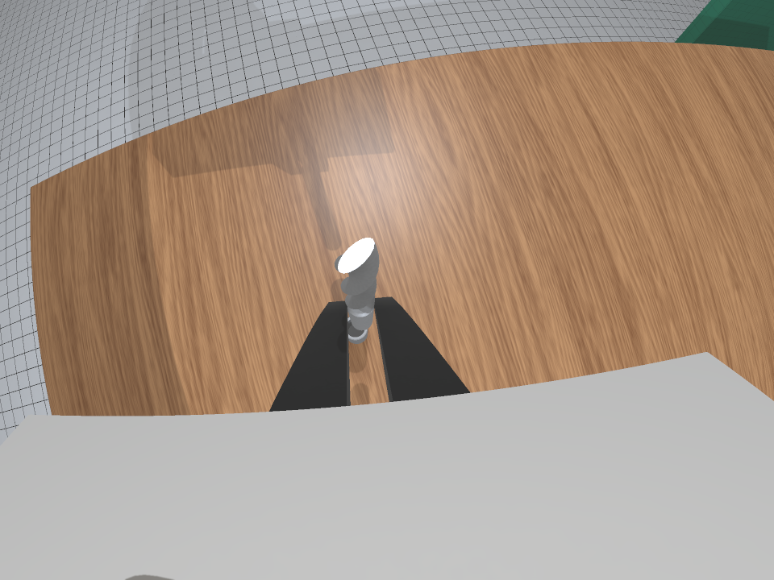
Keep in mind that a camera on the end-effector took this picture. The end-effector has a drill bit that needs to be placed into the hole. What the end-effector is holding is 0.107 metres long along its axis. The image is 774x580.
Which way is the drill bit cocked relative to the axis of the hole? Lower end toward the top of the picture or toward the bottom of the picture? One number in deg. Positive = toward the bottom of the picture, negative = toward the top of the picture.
0

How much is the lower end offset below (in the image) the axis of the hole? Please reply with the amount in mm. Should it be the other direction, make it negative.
-1
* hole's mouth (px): (355, 327)
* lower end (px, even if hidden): (361, 319)
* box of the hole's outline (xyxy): [345, 318, 364, 337]
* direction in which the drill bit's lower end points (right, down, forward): [-0.05, 0.17, 0.98]
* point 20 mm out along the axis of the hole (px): (354, 323)
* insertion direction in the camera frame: [-0.05, 0.17, 0.98]

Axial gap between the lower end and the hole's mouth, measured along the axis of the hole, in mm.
Can't tell exactly from nearly end-on: roughly 13 to 36 mm. A side view would help.
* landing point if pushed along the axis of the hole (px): (362, 326)
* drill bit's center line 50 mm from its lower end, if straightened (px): (360, 301)
